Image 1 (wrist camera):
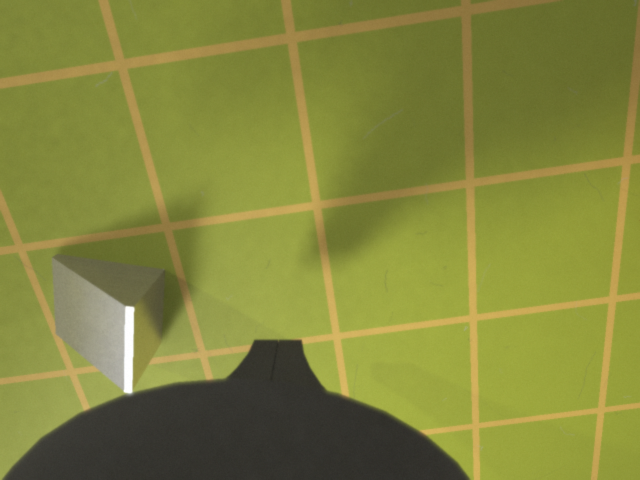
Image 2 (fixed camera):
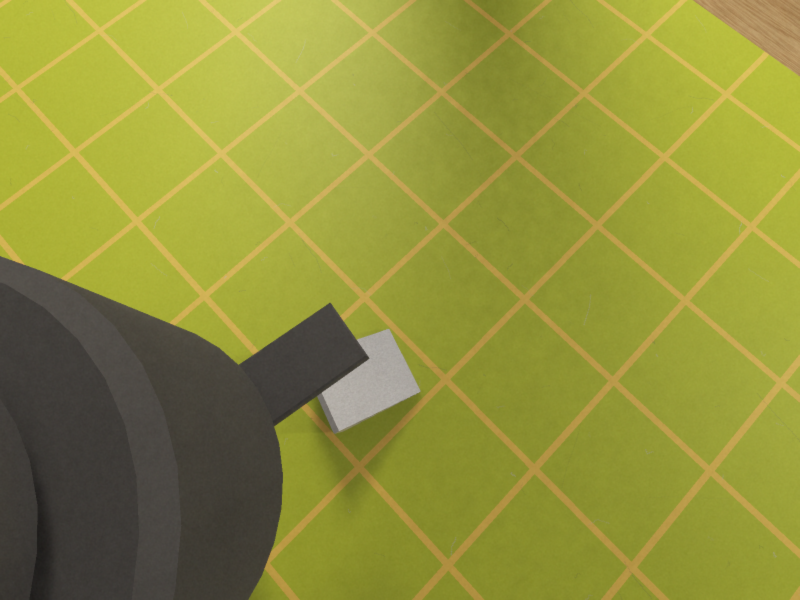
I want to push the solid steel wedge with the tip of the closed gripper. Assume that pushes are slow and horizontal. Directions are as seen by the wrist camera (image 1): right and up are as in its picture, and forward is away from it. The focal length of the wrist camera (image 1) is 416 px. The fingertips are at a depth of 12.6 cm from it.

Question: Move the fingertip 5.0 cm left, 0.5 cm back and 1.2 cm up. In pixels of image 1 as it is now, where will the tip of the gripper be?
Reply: (105, 309)

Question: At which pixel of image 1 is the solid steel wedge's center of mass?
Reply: (113, 315)

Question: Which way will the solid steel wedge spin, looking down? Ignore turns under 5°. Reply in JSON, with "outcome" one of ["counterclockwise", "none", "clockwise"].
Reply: {"outcome": "counterclockwise"}
